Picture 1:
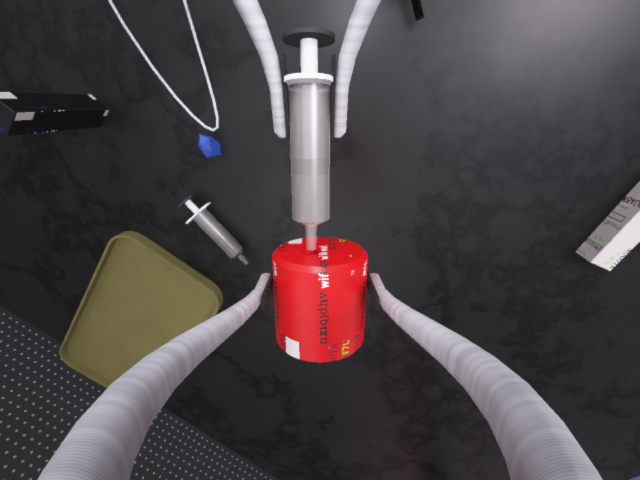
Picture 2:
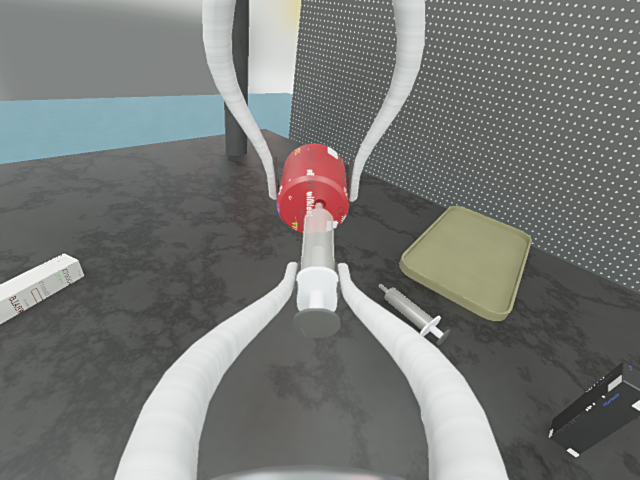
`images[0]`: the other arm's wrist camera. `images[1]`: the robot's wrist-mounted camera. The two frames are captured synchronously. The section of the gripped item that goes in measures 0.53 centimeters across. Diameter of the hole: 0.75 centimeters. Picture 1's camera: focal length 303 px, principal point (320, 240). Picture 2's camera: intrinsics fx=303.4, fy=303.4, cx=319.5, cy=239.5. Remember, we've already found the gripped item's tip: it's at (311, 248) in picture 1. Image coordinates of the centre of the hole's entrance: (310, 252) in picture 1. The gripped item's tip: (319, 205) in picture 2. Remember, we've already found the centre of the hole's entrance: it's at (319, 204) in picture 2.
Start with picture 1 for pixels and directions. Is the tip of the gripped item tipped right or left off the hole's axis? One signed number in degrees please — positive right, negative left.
0
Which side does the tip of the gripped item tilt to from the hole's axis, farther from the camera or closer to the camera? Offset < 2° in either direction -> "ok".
ok
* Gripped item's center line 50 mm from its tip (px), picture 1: (309, 129)
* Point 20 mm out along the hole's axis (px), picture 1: (309, 208)
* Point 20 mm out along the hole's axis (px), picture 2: (319, 224)
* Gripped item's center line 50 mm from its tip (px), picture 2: (317, 266)
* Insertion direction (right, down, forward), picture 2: [0.01, -0.66, 0.75]
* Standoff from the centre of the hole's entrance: 1.8 mm
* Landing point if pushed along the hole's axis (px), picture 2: (319, 204)
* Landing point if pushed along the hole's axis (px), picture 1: (311, 252)
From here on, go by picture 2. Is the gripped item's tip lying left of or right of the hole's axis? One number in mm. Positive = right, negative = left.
-0.5
